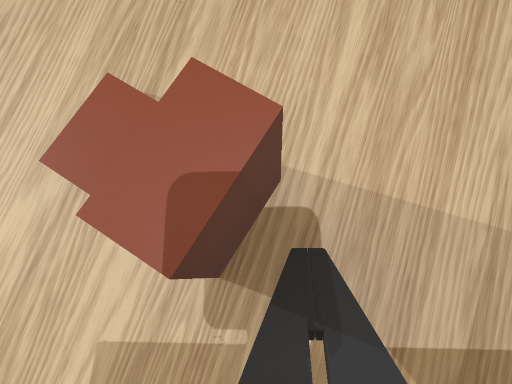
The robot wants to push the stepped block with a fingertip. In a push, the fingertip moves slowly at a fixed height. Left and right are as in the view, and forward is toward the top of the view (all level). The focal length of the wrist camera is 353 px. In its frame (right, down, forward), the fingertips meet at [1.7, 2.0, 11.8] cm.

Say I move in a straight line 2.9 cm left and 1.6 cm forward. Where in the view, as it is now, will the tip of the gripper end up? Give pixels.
[223, 207]

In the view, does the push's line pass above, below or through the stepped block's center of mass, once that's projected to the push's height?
Through it

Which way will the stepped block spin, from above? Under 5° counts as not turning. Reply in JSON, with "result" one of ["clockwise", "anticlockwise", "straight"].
{"result": "straight"}

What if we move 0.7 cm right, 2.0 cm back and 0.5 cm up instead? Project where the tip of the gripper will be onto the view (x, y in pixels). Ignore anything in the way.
[334, 316]

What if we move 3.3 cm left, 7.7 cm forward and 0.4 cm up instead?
[213, 45]
